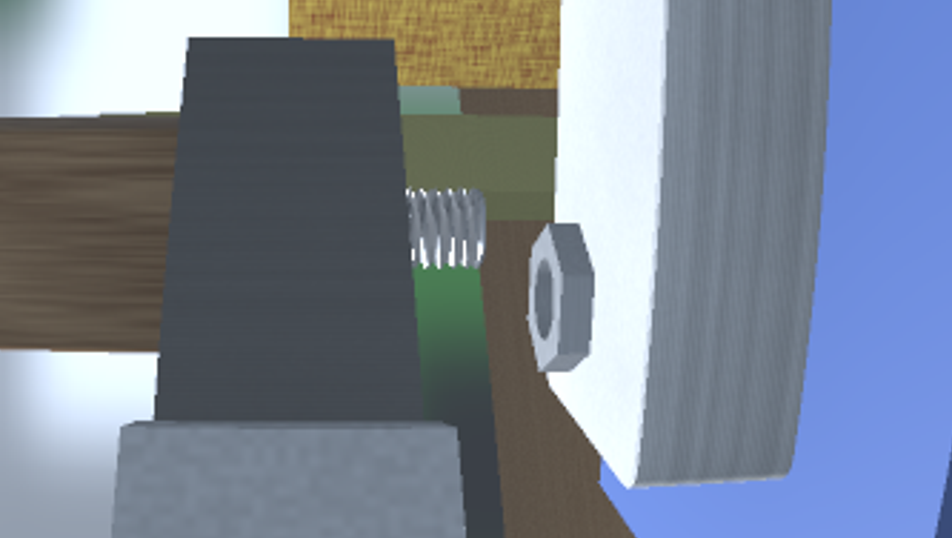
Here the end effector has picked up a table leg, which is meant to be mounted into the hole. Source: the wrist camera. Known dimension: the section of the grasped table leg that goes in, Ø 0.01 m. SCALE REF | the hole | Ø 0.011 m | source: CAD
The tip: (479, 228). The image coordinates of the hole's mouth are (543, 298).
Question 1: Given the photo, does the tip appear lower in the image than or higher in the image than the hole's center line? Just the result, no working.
Higher

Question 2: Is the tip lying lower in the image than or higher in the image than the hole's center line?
Higher

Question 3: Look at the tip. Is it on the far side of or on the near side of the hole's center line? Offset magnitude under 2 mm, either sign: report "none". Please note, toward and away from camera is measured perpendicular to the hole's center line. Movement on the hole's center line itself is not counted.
Near side

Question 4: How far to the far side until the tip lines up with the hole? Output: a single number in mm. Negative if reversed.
13
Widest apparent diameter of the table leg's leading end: 79 px
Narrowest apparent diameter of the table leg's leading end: 14 px
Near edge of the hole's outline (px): (553, 300)
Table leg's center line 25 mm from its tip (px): (272, 227)
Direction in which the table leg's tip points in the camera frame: [1.00, 0.01, 0.04]
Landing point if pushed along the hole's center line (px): (568, 229)
